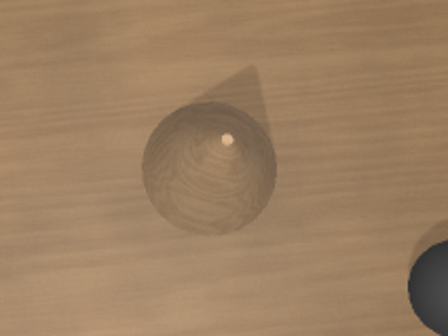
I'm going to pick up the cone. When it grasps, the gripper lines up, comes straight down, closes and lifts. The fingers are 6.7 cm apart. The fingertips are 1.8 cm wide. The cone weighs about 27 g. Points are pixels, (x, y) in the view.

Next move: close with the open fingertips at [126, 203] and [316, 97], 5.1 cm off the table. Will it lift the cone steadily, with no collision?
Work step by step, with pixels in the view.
Way in: clear.
The fingers overlap it by 2.1 cm from their tips.
Width at the pads: 1.4 cm
Once gripped, the pads press on it about 15° from head-on.
Weight: about 27 g
Center of mass: [213, 161], 0.0 cm horizontally from the middle of where it's gripped
The pads can hold that.
Answer: Yes.
